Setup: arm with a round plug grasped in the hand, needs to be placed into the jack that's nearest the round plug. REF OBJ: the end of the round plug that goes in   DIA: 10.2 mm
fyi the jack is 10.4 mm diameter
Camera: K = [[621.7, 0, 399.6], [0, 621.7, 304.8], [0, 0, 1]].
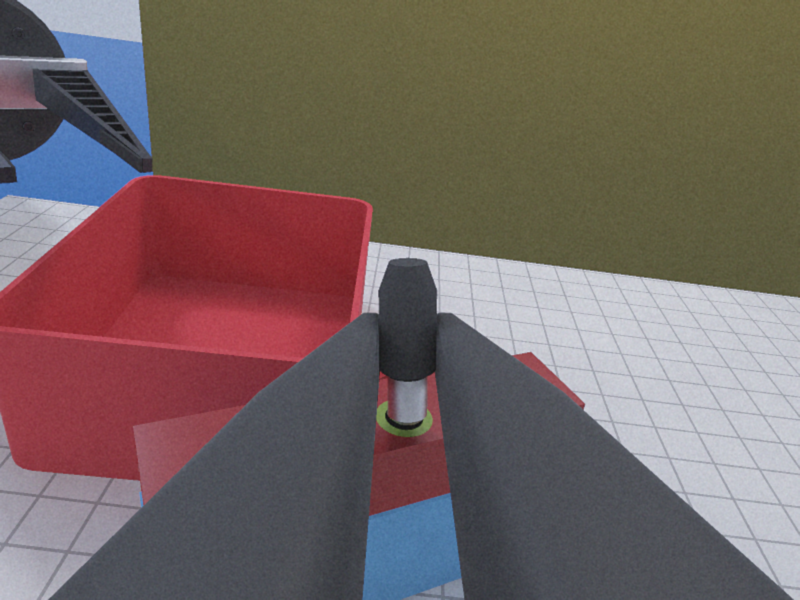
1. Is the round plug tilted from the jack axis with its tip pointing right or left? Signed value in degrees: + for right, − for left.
8
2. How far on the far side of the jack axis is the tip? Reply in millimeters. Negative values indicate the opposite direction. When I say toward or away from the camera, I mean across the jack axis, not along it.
-5
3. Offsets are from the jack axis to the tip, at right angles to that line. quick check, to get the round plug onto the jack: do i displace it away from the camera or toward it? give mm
away from the camera, 5 mm
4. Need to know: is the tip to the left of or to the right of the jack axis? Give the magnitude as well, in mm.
right, 1 mm
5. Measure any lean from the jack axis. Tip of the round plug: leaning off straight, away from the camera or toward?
Toward
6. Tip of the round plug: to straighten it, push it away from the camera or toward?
Away
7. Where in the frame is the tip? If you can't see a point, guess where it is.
[407, 418]
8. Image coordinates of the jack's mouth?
[404, 417]
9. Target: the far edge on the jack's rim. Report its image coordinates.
[406, 404]
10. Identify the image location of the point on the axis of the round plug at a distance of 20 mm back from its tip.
[407, 345]
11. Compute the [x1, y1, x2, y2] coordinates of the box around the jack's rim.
[384, 404, 423, 430]
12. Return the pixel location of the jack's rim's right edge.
[423, 420]
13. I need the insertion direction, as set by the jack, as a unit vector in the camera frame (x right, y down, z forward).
[-0.12, 0.86, 0.50]
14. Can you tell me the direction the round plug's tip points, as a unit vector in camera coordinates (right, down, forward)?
[0.00, 0.96, 0.29]
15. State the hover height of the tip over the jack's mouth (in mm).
4 mm
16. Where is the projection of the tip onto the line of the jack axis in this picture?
[405, 406]
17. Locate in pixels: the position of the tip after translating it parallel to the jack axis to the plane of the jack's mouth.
[405, 429]
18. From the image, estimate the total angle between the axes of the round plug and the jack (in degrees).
15°
